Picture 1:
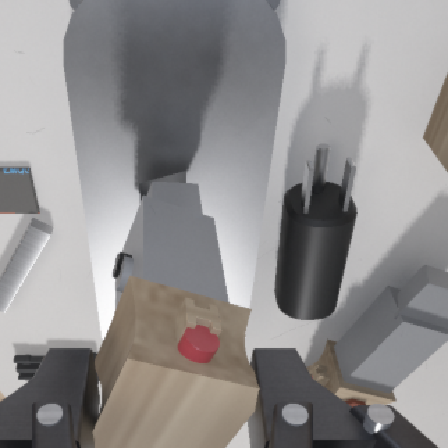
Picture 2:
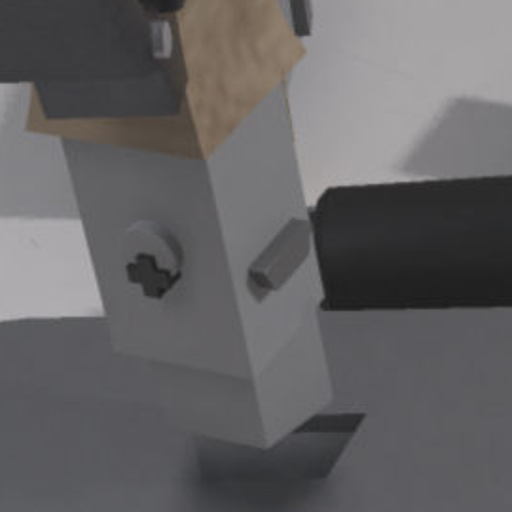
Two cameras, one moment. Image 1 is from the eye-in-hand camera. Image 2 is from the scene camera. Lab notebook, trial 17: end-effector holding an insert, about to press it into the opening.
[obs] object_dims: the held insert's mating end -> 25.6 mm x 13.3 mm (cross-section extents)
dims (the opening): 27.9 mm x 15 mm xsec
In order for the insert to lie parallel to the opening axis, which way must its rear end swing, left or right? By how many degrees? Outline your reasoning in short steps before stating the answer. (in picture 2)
Tip at (239, 414)
50 mm back along its center line: (177, 134)
If it were straight, that would be at (187, 141)
The difference has a component of 9.3 px left
At about 7.13 px/mm, that's 9.3 / 7.13 = 1.3 mm
Its rear end leans asin(1.3 / 50) = 1° that way, so its tip points right
Answer: 1° right
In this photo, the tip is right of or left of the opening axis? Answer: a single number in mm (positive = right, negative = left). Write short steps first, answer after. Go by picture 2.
Tip at (239, 414), opening at (270, 446)
Gap along the axis ≈ 6.6 mm
Pushed straight in, it lands at (246, 447)
Its miss has a component of 24.3 px left
Scale that way ≈ 6.59 px/mm
Offset = 24.3 / 6.59 = 3.7 mm
Answer: -3.7
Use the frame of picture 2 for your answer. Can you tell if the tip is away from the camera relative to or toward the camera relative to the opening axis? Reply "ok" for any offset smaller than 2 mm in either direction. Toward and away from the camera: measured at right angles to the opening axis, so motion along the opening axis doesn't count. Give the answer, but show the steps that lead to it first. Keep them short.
Picture 2: tip at (239, 414), opening at (270, 446)
Picture 1: tip at (162, 210), opening at (163, 209)
Let g be the gap along the axis, d the offset away from picture 2's camera, and s the offset to the right in picture 2
s ≈ -3.7 mm
In picture 2 it looks 5.7 mm out along the axis: 0.77 g + 0.64 d = 5.7
In picture 1 it looks -0.1 mm across the axis (right is positive): 0.96 d + 0.29 s = -0.1
Solving: g = 6.6 mm, d = 1.0 mm
Answer: ok
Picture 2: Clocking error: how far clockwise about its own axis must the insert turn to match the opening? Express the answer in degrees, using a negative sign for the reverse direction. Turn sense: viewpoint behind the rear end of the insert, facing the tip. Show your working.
Across its tip, its midline runs from (174, 400) to (307, 428)
Matched to the opening, that would run from (164, 417) to (316, 410)
So it's rolled about 21° clockwise
Answer: -21
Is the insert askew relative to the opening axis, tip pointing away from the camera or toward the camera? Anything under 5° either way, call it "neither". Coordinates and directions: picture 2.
neither
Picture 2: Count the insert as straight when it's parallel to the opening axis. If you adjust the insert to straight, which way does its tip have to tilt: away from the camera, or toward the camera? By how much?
Away from the camera, 3 degrees
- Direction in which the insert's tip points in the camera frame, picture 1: [-0.04, -0.70, 0.72]
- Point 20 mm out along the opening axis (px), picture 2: (251, 344)
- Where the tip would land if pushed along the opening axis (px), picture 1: (162, 199)
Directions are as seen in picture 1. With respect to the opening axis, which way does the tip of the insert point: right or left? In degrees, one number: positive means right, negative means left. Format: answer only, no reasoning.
-2
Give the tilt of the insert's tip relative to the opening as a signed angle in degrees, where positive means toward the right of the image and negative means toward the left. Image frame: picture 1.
-2°
